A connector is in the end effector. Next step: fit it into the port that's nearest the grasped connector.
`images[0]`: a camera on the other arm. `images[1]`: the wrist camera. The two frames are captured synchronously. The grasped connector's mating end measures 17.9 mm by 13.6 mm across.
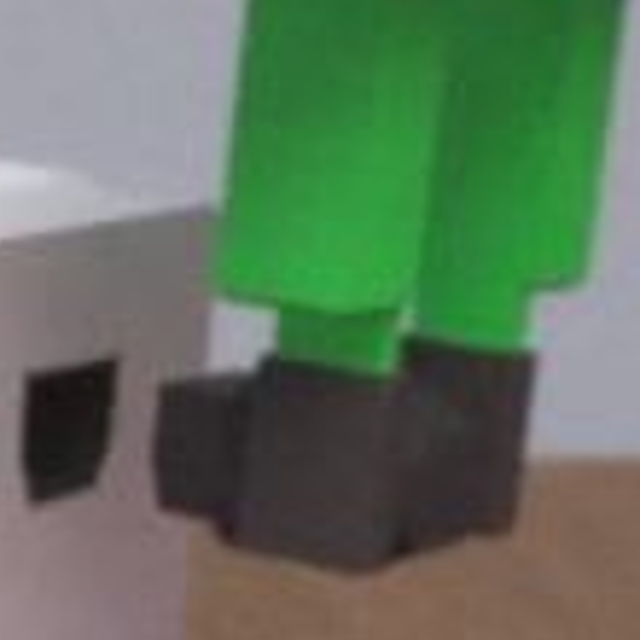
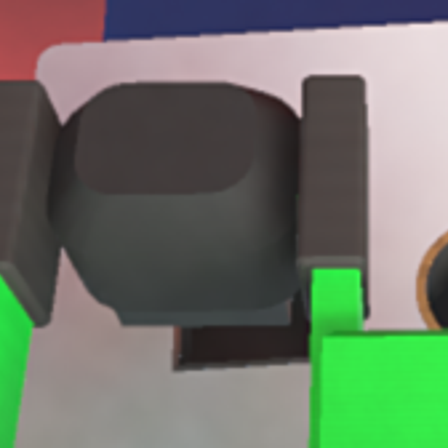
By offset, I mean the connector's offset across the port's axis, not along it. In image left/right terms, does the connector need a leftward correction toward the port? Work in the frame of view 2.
No
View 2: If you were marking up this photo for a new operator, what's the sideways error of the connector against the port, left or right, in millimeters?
Left, 4.0 mm
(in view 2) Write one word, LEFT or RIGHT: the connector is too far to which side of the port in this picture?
LEFT
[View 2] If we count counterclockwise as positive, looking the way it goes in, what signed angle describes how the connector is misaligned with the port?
-3°
